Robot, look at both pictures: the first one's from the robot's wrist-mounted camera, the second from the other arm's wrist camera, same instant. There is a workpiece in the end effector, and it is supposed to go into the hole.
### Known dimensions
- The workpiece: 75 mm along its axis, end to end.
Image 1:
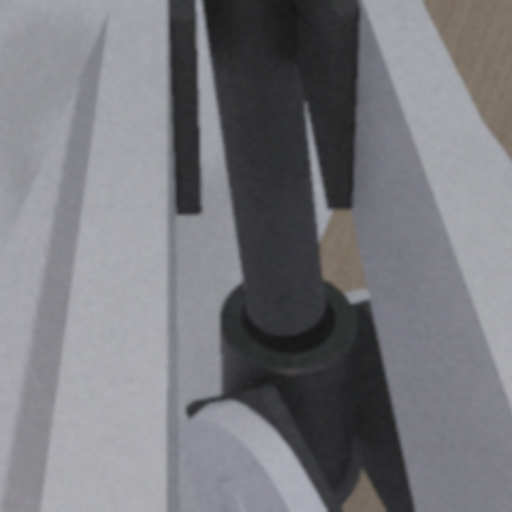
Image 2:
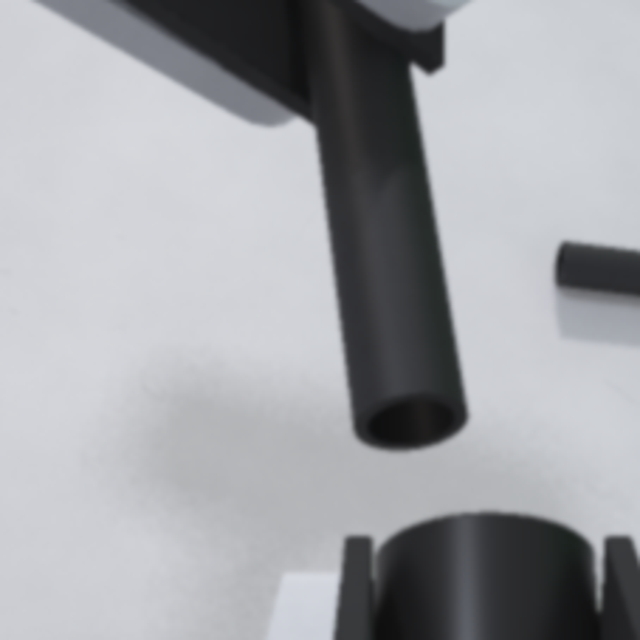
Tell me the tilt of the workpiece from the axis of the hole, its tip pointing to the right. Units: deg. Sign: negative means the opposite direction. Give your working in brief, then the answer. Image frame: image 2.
Tip at [411, 423]
30 mm back along its center line: [370, 144]
If it were straight, that would be at [410, 139]
The difference has a component of 40.6 px to the left
At about 10.64 px/mm, that's 40.6 / 10.64 = 3.8 mm
Its back end leans asin(3.8 / 30) = 7° that way, so its tip points to the right
=> 7
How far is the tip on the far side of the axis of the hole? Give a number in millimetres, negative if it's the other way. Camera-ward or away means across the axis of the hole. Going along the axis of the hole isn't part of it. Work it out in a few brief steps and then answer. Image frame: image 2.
Image 2: tip at [411, 423], hole at [484, 555]
Image 1: tip at [285, 302], hole at [288, 316]
Let g be the gap along the axis, d the offset away from image 2's camera, and s the offset to the right in image 2
s ≈ -6.1 mm
In image 2 it looks 11.4 mm out along the axis: 0.92 g - 0.39 d - 0.01 s = 11.4
In image 1 it looks 1.6 mm out along the axis: 0.71 g + 0.47 d + 0.52 s = 1.6
Solving: g = 10.1 mm, d = -5.2 mm
=> -5.2
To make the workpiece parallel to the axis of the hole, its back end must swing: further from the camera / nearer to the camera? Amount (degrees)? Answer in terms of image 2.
1° nearer
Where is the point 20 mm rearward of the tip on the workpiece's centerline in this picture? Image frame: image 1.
[270, 183]
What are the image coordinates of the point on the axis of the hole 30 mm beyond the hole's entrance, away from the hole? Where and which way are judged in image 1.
[290, 134]
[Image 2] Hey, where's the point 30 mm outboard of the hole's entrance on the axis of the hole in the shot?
[477, 261]
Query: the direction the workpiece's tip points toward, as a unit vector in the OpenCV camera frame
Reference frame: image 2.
[0.13, 0.89, -0.43]
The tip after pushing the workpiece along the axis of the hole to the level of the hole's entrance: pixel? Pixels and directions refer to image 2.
[411, 532]
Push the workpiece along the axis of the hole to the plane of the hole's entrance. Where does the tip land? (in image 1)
[285, 362]
